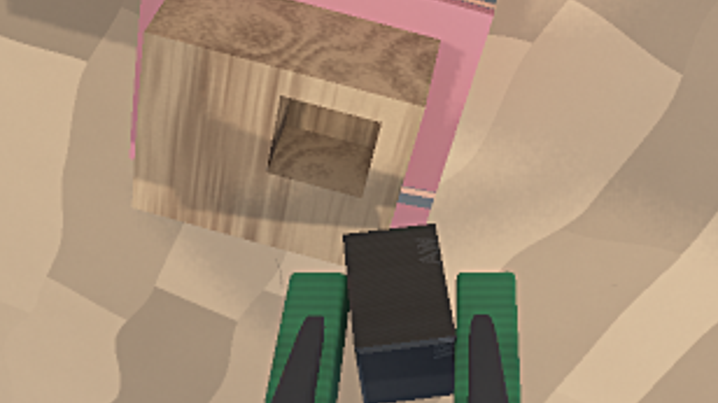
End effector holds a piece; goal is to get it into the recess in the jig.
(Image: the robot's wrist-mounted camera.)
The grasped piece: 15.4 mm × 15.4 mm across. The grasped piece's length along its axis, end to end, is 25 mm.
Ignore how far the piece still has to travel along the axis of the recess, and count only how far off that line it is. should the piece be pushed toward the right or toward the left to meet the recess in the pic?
toward the left
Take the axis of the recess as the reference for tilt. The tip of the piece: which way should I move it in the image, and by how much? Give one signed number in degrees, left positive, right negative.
-15°
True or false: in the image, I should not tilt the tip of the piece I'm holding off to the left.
True
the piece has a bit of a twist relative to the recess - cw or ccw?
ccw
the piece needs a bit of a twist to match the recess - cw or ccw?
cw
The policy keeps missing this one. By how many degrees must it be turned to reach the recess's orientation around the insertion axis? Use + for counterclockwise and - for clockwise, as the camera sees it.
-16°
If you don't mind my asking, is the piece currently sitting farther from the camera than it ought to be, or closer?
farther
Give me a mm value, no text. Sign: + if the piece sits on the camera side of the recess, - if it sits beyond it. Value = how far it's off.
-8.1
